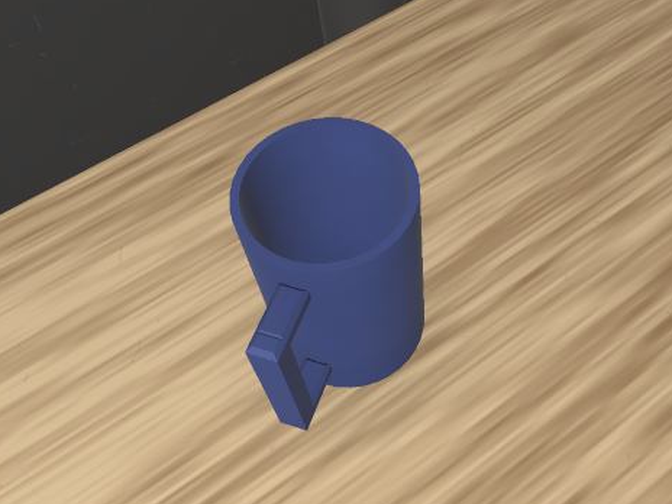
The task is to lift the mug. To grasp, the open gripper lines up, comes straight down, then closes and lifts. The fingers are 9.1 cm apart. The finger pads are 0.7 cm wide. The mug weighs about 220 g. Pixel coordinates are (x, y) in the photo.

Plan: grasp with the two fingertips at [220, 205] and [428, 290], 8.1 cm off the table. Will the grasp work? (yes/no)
yes
